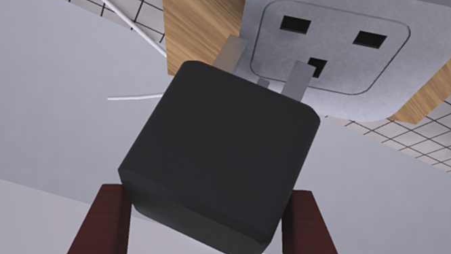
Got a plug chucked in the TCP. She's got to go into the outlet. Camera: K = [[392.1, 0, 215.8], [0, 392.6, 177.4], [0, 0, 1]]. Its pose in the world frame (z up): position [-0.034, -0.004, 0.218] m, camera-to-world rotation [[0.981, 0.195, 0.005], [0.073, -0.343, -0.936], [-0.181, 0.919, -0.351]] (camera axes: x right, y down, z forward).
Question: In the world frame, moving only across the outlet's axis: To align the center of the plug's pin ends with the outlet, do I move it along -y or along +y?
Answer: +y

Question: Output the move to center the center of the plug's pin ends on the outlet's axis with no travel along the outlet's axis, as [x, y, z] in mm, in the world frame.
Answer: [15.0, 9.6, 0.0]

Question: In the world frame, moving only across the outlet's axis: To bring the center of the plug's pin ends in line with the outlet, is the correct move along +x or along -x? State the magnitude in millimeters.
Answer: 15.0 mm +x

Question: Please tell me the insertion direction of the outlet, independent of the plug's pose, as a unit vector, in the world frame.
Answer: [0.00, 0.00, -1.00]

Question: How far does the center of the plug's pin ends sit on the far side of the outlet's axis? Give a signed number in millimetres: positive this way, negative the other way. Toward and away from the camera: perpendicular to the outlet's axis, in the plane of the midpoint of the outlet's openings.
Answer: 7.0

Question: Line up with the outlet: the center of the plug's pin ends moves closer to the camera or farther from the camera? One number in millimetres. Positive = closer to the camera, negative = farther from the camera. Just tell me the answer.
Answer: 7.0

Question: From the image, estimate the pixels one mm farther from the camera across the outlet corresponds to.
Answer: 2.2

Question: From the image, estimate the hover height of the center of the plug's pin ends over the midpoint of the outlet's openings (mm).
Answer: 3.8

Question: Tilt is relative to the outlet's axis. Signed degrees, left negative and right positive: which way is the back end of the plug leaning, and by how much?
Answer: -14.3°

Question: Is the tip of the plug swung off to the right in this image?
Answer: Yes.

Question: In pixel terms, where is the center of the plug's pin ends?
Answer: [267, 72]

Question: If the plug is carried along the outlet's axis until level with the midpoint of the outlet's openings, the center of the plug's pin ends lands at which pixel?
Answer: [268, 63]

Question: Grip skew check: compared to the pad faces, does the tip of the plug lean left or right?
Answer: Right

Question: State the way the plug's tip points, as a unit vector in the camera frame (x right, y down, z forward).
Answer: [0.42, -0.84, 0.35]

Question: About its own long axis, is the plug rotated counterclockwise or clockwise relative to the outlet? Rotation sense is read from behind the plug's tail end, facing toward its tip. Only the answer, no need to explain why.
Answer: Counterclockwise

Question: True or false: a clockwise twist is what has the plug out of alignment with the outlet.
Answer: False

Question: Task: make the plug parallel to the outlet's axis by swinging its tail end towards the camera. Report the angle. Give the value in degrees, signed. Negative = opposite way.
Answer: -3.0

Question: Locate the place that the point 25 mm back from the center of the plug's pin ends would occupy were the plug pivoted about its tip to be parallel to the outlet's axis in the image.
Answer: [256, 139]

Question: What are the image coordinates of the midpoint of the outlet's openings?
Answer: [321, 53]

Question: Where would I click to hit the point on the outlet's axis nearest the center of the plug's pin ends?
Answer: [320, 63]

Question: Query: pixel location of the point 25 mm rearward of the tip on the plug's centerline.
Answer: [236, 132]
